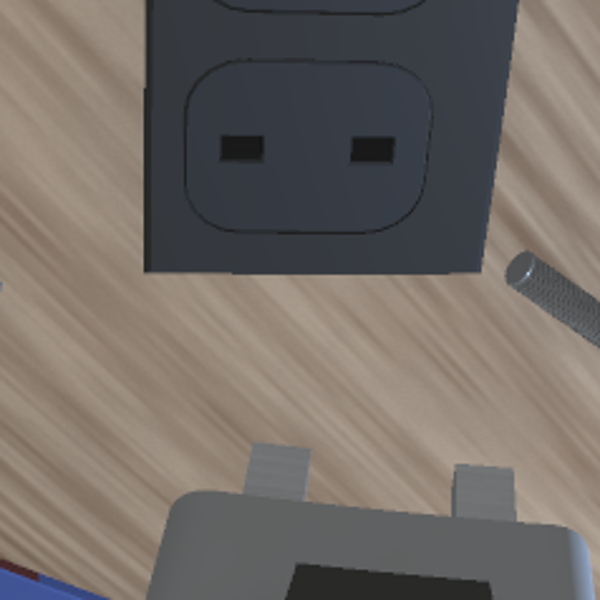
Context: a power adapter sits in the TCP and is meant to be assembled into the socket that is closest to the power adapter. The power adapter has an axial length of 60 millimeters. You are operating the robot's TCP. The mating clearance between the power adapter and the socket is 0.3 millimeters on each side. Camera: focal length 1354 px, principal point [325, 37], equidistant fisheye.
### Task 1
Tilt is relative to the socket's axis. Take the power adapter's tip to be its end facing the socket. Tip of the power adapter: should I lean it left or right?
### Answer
Left.
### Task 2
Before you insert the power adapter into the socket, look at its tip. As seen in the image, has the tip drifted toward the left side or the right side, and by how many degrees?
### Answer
The right side, 9 degrees
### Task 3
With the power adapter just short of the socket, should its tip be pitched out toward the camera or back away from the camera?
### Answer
Out toward the camera
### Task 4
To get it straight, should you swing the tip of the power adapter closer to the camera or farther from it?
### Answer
closer
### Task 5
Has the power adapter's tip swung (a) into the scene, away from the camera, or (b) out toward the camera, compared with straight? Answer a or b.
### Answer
a
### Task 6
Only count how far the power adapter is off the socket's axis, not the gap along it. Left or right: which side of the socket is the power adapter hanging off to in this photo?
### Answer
right
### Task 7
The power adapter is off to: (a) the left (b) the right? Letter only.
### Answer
b
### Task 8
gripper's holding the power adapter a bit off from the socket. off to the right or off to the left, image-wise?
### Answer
to the right
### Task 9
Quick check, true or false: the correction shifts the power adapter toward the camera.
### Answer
False
